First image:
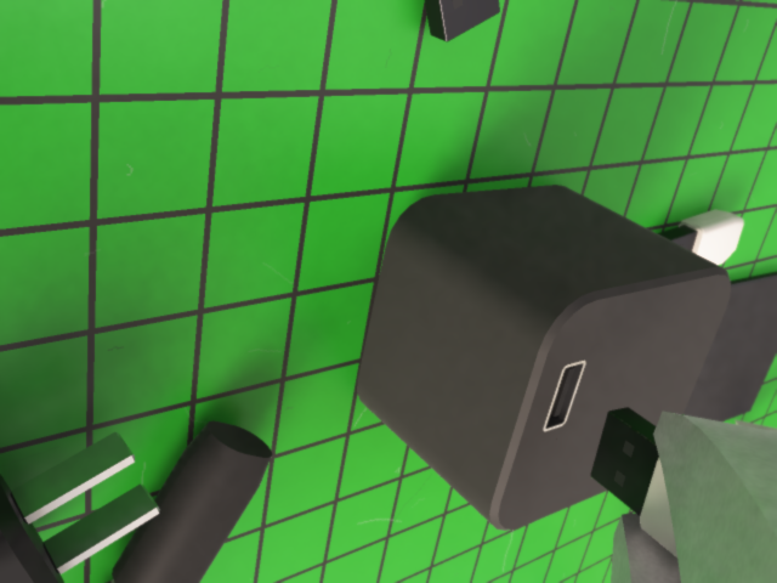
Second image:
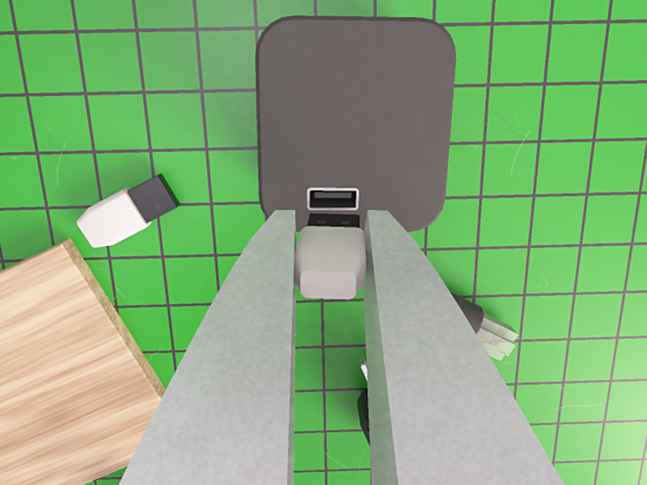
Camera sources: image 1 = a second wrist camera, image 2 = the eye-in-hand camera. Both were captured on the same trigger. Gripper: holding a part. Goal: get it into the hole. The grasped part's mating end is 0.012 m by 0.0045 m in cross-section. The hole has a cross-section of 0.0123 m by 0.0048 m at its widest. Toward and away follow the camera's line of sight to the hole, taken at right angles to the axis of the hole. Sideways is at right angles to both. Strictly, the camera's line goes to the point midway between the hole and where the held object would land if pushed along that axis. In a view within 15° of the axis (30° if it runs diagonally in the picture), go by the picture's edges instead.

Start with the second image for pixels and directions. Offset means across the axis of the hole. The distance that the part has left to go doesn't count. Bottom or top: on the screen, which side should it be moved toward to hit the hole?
top

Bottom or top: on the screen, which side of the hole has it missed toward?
bottom

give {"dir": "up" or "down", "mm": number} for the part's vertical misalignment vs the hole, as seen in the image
{"dir": "down", "mm": 3.0}

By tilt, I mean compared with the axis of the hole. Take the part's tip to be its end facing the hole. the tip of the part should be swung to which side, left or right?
left

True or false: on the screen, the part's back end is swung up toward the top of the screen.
False
